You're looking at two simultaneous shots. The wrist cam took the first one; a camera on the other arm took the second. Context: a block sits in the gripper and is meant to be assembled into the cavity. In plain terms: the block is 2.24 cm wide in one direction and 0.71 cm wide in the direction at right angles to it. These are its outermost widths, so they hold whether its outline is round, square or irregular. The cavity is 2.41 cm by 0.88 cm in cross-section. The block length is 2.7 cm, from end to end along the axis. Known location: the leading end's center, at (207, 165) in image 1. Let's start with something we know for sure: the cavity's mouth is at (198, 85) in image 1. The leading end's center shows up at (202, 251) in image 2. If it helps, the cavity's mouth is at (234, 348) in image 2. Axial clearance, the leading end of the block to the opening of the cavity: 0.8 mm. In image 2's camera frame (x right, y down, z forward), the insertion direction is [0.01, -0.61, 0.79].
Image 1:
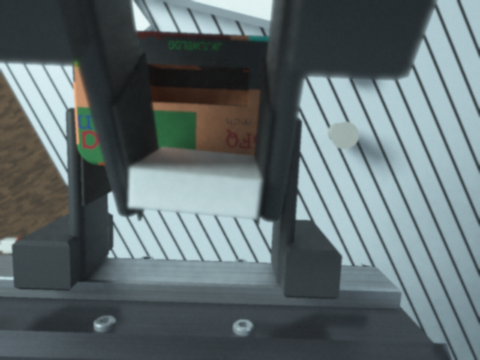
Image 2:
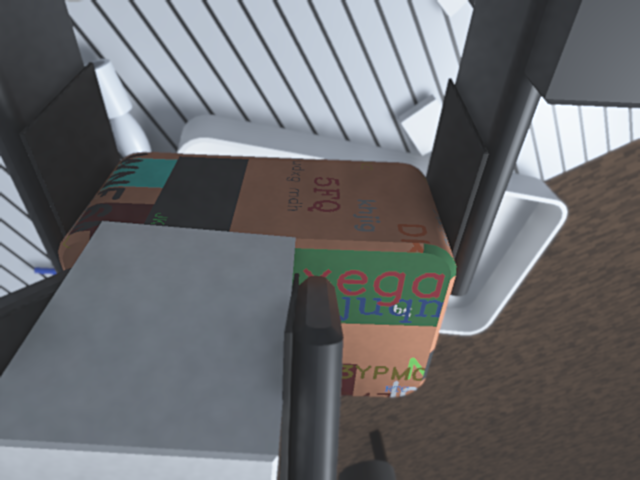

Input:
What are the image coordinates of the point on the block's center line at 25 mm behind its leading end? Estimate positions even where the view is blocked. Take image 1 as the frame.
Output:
(196, 191)
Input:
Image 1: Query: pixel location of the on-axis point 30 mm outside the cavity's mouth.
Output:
(178, 77)
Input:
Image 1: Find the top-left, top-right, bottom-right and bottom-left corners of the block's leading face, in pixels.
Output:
(162, 146), (254, 155), (251, 183), (161, 175)
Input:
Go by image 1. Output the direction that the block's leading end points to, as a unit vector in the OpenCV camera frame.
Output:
[-0.01, -0.22, 0.97]
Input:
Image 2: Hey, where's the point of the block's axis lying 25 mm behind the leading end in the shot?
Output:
(137, 447)
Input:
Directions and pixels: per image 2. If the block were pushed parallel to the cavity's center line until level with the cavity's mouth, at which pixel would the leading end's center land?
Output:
(203, 247)
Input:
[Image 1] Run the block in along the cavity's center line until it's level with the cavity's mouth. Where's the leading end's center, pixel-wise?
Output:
(207, 164)
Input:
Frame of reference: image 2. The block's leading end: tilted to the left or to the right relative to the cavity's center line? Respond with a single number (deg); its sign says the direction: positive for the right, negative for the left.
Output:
0.0
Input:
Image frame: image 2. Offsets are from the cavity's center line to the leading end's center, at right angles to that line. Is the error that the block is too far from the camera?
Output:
No
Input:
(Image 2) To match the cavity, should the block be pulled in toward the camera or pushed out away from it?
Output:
Pushed out
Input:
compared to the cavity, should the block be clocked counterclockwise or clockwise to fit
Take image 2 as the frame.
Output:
counterclockwise
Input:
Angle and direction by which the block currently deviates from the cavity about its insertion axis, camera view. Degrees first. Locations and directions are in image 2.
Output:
3.3° clockwise
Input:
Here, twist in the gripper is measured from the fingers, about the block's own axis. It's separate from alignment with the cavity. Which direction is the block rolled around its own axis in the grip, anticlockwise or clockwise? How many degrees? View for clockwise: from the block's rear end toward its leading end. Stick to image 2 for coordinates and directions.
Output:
Clockwise, 3.3°
